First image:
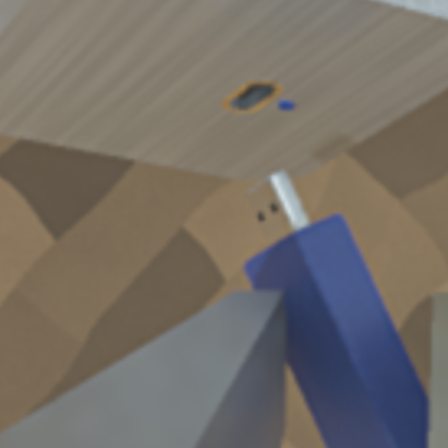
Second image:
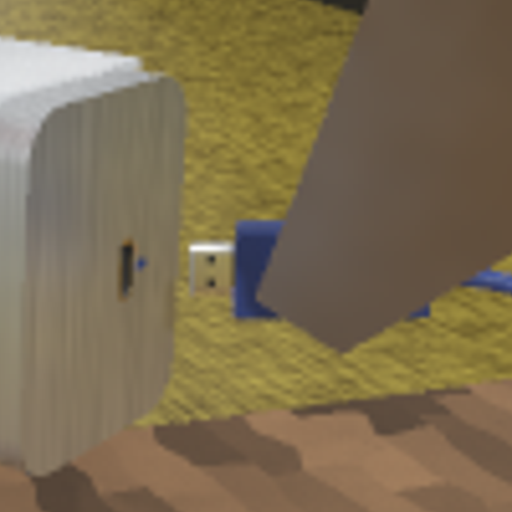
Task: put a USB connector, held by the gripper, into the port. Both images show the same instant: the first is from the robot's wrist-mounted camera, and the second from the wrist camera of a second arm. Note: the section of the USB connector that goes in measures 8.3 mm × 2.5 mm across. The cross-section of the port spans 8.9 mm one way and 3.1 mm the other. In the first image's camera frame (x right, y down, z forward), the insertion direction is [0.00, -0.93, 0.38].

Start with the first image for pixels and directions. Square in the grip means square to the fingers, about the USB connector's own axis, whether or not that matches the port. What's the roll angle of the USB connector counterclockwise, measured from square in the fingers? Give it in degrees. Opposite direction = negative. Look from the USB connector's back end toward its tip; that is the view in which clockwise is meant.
-33

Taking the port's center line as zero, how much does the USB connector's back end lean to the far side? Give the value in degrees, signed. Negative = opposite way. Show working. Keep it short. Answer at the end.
If it were straight, the USB connector would be seen about 71° from end-on
It's seen about 83° from end-on
Its back end leans 83 - 71 = 12° to the far side, so its tip points to the near side
Answer: +12

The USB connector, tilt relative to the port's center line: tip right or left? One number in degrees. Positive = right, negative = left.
-28
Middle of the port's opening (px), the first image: [252, 96]
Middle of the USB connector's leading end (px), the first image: [264, 182]
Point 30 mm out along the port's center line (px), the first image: [235, 351]
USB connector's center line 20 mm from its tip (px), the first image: [339, 343]
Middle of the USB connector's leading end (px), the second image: [190, 268]
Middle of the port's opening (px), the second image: [126, 269]
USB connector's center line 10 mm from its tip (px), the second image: [253, 270]
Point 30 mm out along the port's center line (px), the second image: [295, 306]
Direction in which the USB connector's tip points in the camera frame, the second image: [-1.00, -0.02, -0.07]
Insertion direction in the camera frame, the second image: [-0.90, -0.18, 0.40]
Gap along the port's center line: 10.9 mm
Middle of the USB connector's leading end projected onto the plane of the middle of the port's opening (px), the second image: [130, 255]
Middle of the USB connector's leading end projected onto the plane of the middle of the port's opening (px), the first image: [269, 93]

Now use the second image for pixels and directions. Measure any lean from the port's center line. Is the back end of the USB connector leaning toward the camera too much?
No

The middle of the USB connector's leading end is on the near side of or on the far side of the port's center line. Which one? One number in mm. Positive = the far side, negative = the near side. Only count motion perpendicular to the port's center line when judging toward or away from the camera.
+0.5

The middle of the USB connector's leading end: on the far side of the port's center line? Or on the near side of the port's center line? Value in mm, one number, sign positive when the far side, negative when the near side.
+0.5
